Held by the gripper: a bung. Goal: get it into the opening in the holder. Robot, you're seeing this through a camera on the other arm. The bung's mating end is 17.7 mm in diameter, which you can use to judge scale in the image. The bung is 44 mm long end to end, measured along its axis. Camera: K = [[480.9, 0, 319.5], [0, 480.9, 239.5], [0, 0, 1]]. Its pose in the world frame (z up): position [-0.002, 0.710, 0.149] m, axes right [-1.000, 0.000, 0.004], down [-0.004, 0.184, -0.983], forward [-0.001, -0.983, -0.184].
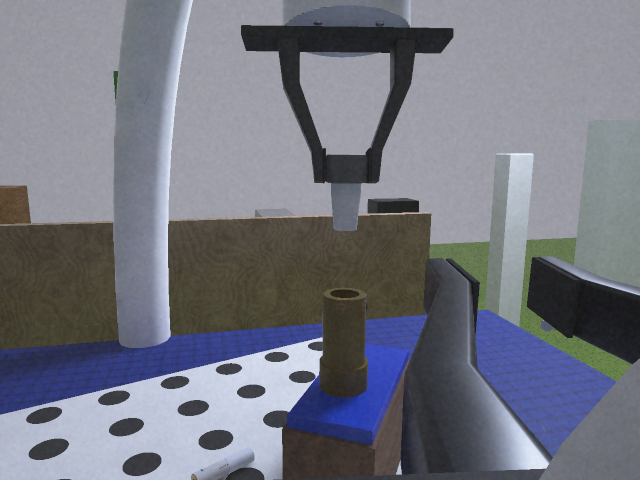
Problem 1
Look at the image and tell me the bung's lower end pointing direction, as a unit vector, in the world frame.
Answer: [0.00, 0.01, -1.00]

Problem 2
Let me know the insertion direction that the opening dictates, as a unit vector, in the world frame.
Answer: [0.00, 0.00, -1.00]

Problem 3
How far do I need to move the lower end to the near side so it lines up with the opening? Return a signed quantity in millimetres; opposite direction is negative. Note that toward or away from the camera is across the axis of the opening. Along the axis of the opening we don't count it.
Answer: -0.1

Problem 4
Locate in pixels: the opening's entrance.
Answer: [344, 293]

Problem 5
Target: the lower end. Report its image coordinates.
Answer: [345, 229]

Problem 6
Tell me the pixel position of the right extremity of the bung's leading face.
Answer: [356, 229]

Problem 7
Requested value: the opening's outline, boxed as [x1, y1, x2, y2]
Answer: [329, 289, 359, 298]

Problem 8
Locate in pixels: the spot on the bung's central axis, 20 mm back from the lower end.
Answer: [345, 195]

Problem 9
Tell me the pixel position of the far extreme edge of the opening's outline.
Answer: [344, 289]

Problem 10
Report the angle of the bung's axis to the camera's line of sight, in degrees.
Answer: 81

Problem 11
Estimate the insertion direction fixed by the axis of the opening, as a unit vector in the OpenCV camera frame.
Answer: [0.00, 0.98, 0.18]

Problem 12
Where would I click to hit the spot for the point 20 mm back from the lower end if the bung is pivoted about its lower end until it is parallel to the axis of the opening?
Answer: [345, 196]

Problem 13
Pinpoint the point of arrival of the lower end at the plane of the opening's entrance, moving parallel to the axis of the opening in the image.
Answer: [344, 293]

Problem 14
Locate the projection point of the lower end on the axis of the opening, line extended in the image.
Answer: [345, 229]
